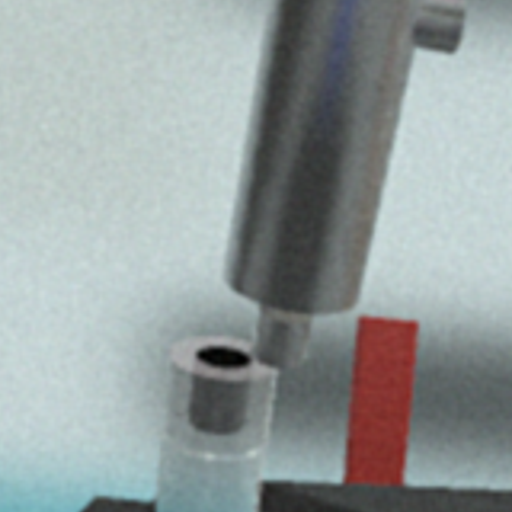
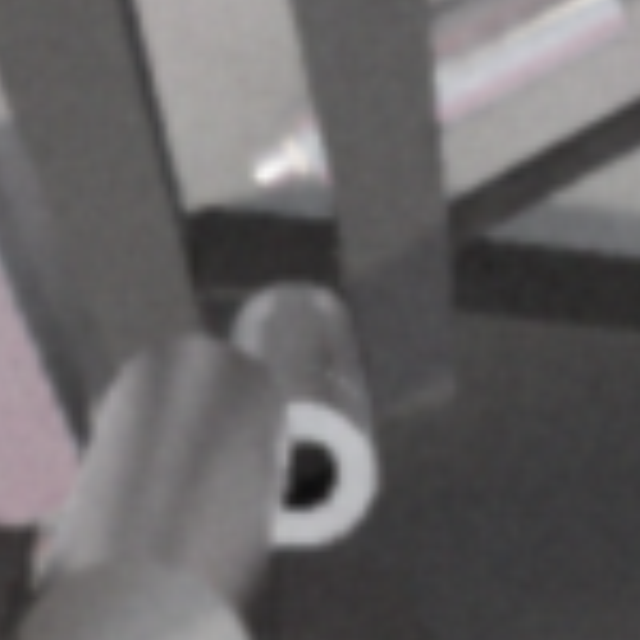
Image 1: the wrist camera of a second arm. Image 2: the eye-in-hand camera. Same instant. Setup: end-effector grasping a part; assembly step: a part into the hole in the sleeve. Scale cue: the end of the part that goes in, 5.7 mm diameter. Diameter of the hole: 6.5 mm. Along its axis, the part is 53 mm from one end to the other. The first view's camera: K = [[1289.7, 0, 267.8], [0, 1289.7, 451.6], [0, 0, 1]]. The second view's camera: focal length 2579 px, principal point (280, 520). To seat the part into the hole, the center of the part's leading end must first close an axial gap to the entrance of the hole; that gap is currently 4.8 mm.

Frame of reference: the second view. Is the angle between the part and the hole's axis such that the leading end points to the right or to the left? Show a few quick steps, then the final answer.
Leading end at (205, 394)
30 mm back along its center line: (169, 531)
If it were straight, that would be at (194, 534)
The difference has a component of 24.9 px to the left
At about 15.02 px/mm, that's 24.9 / 15.02 = 1.7 mm
Its rear end leans asin(1.7 / 30) = 3° that way, so its leading end points to the right
So: right
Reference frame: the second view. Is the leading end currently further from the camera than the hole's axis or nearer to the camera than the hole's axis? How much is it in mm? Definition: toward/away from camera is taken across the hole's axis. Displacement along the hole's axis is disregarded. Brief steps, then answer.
The second view: leading end at (205, 394), hole at (299, 474)
The first view: leading end at (276, 358), hole at (223, 357)
Let g be the gap along the axis, d the offset away from the second view's camera, and s the offset to the right in the second view
s ≈ -7.5 mm
In the second view it looks -6.5 mm out along the axis: 0.34 g + 0.94 d + 0.05 s = -6.5
In the first view it looks 0.6 mm out along the axis: 0.92 g + 0.38 d + 0.09 s = 0.6
Solving: g = 4.8 mm, d = -8.2 mm
So: 8.2 mm nearer
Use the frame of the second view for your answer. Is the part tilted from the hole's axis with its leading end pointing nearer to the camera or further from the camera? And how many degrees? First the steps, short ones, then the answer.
If it were straight, the part would be seen about 18° from end-on
It's seen about 18° from end-on
Its rear end leans 18 - 18 = 0°
So: 0°
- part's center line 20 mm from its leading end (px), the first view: (313, 170)
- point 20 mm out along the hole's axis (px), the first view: (244, 181)
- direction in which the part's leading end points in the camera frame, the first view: [-0.17, 0.87, 0.47]
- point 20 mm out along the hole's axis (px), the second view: (302, 568)
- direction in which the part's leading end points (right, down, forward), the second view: [0.05, -0.35, 0.94]
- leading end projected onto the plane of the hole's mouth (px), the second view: (207, 375)
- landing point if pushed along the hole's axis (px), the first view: (270, 399)
